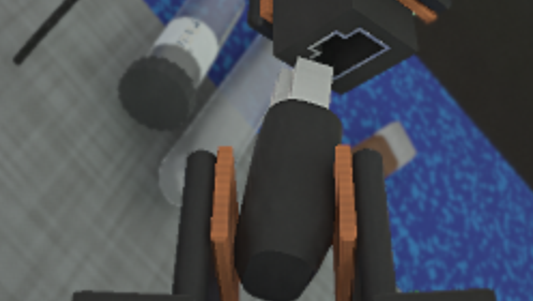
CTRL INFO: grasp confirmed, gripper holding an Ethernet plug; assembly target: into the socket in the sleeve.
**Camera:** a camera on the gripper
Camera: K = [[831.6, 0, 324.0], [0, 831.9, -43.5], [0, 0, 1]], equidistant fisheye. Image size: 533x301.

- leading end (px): [306, 86]
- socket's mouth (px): [346, 54]
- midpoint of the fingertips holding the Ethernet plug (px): [285, 195]
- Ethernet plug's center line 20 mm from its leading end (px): [294, 157]
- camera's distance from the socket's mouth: 14.8 cm
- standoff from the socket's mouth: 2.3 mm
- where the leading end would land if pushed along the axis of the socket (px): [305, 75]
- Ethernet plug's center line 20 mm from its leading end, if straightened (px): [310, 183]
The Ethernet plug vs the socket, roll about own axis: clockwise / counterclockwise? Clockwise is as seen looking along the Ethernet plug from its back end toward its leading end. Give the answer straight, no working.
counterclockwise
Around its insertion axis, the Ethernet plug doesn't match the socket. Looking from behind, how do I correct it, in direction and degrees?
Clockwise by 30°
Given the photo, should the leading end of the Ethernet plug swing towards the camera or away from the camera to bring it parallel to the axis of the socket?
towards
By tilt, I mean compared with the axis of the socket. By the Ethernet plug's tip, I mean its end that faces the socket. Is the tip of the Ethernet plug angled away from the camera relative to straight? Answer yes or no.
yes
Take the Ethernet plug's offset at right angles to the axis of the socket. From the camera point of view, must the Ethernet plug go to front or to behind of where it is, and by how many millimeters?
To front, 5.6 mm
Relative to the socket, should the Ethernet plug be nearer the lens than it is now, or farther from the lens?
Nearer
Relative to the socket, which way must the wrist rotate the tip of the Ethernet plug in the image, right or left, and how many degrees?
Left, 6 degrees
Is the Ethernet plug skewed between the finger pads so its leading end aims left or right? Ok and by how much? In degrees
6° right
